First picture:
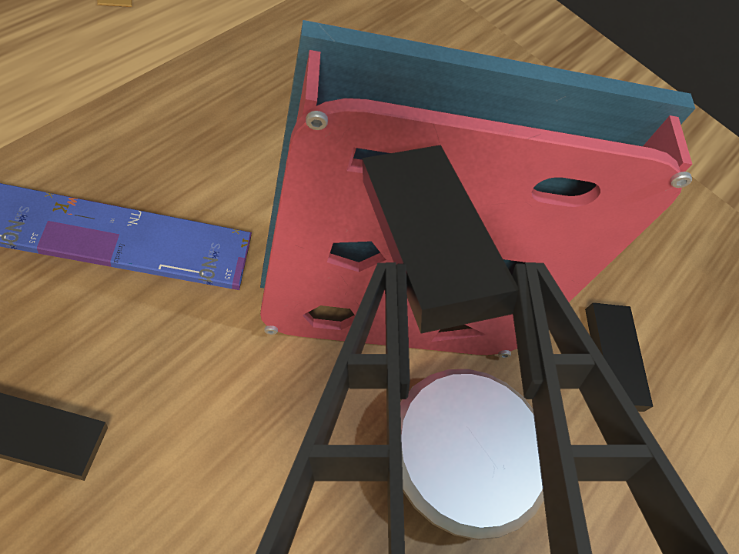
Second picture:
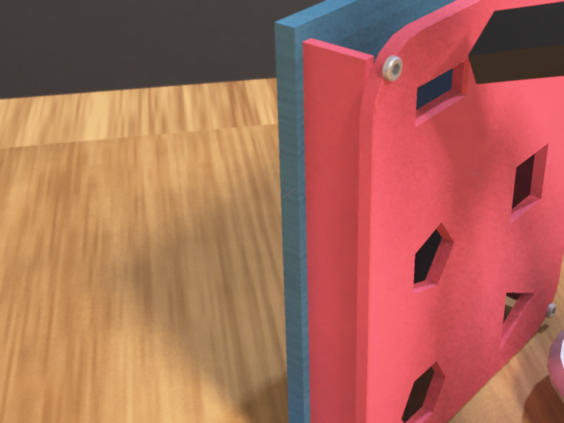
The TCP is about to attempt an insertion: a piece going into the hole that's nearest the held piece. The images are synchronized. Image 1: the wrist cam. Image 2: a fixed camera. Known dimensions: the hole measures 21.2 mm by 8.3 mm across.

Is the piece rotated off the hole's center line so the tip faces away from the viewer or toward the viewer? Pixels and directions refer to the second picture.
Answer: Toward

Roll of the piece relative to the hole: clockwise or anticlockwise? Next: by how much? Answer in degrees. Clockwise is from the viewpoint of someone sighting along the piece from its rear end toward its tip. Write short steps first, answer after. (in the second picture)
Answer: Across its tip, its midline runs from [481, 32] to [489, 60]
Matched to the hole, that would run from [482, 31] to [488, 62]
So it's rolled about 13° anticlockwise
Answer: 13° anticlockwise

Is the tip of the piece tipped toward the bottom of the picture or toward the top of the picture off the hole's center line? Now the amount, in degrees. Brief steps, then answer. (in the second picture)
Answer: Tip at [485, 46]
10 mm back along its center line: [527, 41]
If it were straight, that would be at [524, 56]
The difference has a component of 15.4 px toward the top of the picture
At about 4.61 px/mm, that's 15.4 / 4.61 = 3.3 mm
Its rear end leans asin(3.3 / 10) = 19° that way, so its tip points toward the bottom of the picture
Answer: 19° down

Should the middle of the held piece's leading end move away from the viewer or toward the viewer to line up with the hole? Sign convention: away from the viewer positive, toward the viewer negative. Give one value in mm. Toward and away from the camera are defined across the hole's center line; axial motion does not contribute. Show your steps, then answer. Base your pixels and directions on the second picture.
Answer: The second picture: tip at [485, 46], hole at [443, 91]
The first picture: tip at [401, 163], hole at [390, 165]
Let g be the gap along the axis, d the offset away from the second picture's camera, and s the offset downward in the second picture
s ≈ -12.6 mm
In the second picture it looks 6.1 mm out along the axis: 0.88 g + 0.48 d + 0.01 s = 6.1
In the first picture it looks 2.8 mm across the axis (right is positive): 0.77 d - 0.64 s = 2.8
Solving: g = 10.8 mm, d = -6.8 mm
Answer: 6.8

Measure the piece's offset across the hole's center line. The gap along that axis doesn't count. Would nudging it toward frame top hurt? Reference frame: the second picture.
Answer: Yes

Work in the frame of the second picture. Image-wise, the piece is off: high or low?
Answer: High

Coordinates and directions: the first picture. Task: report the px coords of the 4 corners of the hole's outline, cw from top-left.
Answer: [356, 150], [431, 161], [422, 180], [350, 169]

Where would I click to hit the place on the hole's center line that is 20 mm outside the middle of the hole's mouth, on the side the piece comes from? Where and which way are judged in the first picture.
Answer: [390, 224]

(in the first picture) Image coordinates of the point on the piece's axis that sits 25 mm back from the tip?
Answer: [431, 228]

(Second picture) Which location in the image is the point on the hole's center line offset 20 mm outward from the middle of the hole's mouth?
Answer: [516, 112]

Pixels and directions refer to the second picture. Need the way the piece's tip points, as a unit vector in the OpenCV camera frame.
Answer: [-0.83, 0.01, 0.56]

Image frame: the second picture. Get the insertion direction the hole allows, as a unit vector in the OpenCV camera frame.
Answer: [-0.75, -0.32, 0.57]

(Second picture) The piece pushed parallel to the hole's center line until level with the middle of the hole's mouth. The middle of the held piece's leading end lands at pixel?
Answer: [444, 36]

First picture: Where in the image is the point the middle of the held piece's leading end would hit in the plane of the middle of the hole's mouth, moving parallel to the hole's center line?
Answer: [401, 130]

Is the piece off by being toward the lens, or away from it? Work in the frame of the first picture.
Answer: Toward the lens, 14.0 mm.

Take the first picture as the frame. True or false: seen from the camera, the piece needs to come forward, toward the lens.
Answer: False
